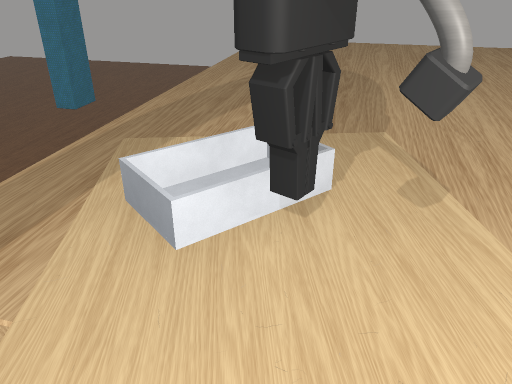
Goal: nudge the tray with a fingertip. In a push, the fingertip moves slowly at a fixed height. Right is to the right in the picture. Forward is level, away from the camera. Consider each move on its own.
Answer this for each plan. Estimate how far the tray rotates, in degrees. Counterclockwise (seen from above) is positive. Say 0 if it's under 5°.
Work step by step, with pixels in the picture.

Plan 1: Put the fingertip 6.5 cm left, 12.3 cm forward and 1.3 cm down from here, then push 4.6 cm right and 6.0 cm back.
Center of mass: [230, 180]
Path: [216, 145] to [263, 170]
Looking along the push, its line passes 3.1 cm left of the center of mass.
Pushing on the left turns it clockwise.
Answer: -31

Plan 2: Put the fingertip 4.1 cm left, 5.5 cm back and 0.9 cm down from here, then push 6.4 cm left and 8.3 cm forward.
Center of mass: [230, 180]
Path: [230, 245] to [155, 184]
Looking along the push, its line passes 5.8 cm left of the center of mass.
Pushing on the left turns it clockwise.
Answer: -39

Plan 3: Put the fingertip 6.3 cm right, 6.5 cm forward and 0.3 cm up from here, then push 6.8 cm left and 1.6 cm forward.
Center of mass: [230, 180]
Path: [359, 151] to [279, 144]
Looking along the push, its line passes 4.2 cm right of the center of mass.
Pushing on the right turns it counterclockwise.
Answer: 14

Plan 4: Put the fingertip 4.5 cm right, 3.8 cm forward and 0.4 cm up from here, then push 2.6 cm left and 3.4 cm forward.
Center of mass: [230, 180]
Path: [345, 163] to [307, 147]
Looking along the push, its line passes 6.6 cm right of the center of mass.
Pushing on the right turns it counterclockwise.
Answer: 17

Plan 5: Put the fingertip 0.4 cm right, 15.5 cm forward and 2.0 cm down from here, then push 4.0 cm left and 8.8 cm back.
Center of mass: [230, 180]
Path: [284, 140] to [244, 175]
Looking along the push, its line passes 0.2 cm left of the center of mass.
That leaves almost no lever to turn it.
Answer: 0
